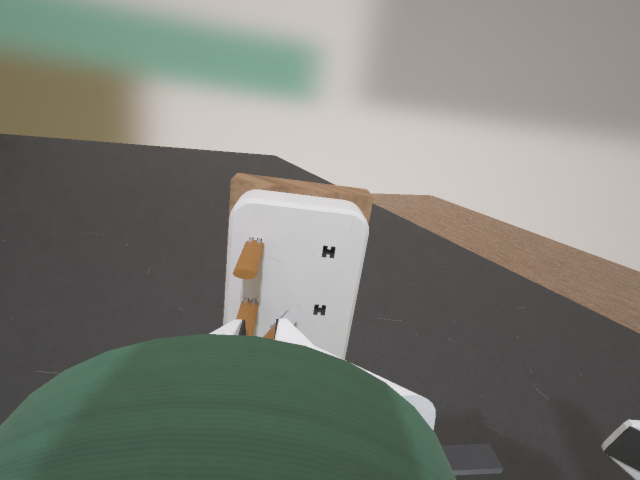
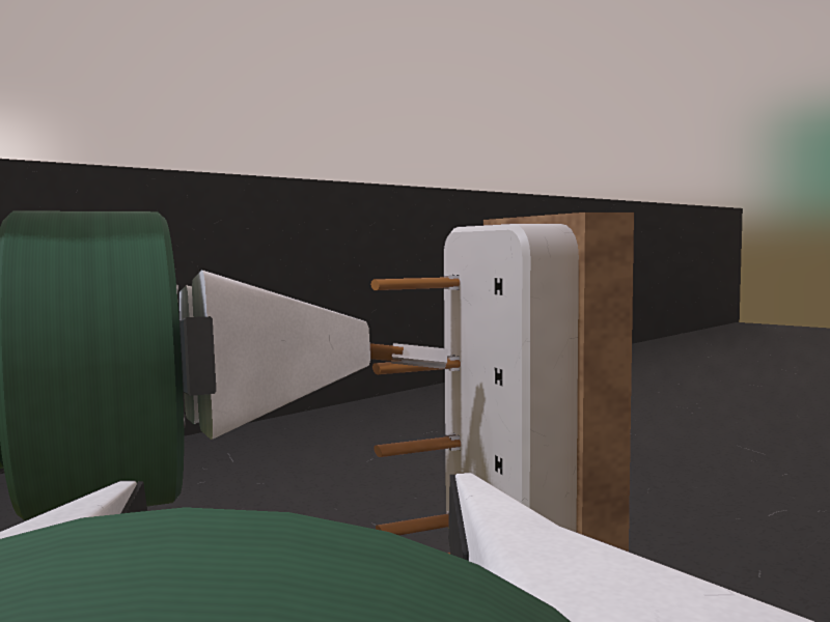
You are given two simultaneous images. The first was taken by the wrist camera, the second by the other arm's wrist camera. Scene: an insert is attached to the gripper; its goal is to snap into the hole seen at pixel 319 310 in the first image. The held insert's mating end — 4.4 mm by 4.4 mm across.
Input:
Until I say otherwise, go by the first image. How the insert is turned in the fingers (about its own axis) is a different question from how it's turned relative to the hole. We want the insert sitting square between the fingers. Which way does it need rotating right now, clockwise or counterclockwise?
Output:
It needs rotating clockwise, by 25°.

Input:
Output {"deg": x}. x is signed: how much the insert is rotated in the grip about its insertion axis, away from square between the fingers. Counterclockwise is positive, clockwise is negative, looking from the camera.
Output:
{"deg": 25}

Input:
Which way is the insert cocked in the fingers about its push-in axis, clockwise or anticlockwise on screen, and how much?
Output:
anticlockwise, 25°

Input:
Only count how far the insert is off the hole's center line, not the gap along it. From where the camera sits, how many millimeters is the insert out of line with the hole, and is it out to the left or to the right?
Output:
10.7 mm, to the left

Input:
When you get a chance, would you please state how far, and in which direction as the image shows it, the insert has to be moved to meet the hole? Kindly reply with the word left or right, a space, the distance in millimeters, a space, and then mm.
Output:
right 10.7 mm

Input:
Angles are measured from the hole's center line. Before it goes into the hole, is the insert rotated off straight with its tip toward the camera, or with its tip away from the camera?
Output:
It's rotated with its tip away from the camera.

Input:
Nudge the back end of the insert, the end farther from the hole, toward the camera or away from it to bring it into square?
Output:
Away from it

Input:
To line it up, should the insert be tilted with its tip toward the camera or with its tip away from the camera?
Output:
Tilt it 10° with its tip toward the camera.

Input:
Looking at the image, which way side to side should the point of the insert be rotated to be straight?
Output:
Left

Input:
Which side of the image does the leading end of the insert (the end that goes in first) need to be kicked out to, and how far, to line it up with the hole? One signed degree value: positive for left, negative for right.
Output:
17°

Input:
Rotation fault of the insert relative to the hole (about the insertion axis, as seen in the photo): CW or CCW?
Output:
CCW

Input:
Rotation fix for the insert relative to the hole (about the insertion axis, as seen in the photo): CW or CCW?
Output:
CW

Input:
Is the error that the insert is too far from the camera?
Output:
No

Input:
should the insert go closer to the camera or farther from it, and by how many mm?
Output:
farther from the camera, 6.2 mm
